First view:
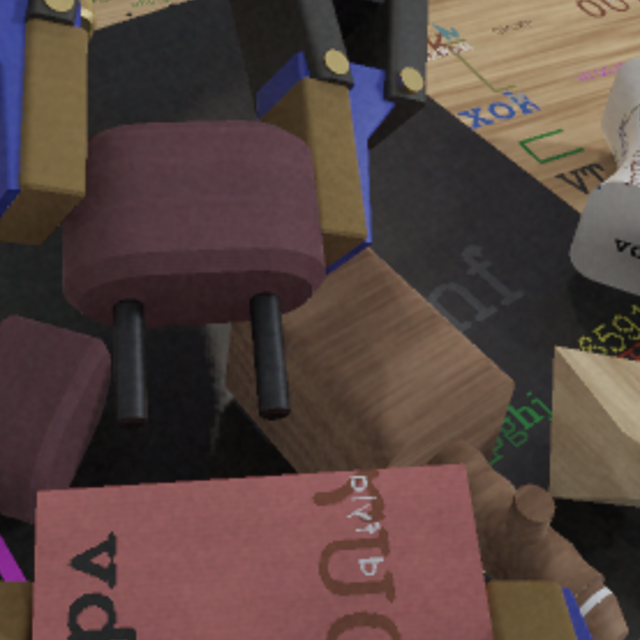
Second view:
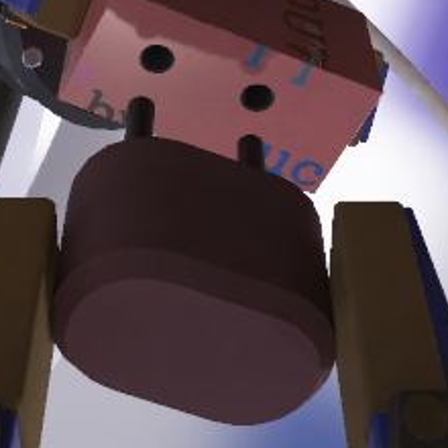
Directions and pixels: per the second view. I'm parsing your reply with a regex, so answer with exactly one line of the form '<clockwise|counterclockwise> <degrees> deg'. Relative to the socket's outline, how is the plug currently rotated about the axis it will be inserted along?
counterclockwise 2 deg
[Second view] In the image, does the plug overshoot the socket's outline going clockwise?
No.
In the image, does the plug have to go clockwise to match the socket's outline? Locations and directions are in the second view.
Yes.
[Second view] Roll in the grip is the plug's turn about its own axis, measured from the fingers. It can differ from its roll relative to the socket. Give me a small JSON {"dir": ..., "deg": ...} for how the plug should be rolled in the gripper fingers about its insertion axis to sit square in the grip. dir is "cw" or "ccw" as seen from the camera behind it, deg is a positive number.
{"dir": "ccw", "deg": 23}
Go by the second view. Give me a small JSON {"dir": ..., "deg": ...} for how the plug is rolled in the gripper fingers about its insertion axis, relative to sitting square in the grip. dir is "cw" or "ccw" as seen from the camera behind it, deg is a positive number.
{"dir": "cw", "deg": 23}
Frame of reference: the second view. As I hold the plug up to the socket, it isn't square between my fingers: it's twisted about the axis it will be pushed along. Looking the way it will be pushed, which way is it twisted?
Clockwise
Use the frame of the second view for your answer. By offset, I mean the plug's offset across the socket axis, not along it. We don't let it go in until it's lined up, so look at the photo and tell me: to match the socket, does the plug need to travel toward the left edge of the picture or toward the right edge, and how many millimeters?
Toward the right edge, 1.9 mm
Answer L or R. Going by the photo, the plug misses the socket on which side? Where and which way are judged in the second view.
L
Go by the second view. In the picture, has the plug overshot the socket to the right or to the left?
It has overshot to the left.
